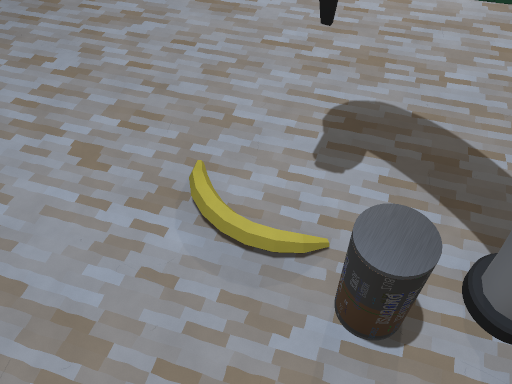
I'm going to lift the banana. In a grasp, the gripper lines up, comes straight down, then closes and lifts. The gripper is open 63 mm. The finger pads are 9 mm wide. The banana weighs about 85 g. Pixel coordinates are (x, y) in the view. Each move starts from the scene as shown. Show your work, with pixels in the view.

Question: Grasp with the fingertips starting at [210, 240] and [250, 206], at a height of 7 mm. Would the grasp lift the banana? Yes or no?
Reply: Way in: clear.
The fingers overlap it by 18 mm from their tips.
Width at the pads: 29 mm
Once gripped, the pads press on it head-on.
Weight: about 85 g
Center of mass: [236, 216], 12 mm horizontally from the middle of where it's gripped
The pads can hold that.
Answer: Yes

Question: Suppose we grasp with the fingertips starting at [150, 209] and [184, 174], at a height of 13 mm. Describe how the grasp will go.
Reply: Way in: clear.
Between the pads: nothing. They close 5 mm to the side of it.
Answer: The fingers miss it, and close on air.
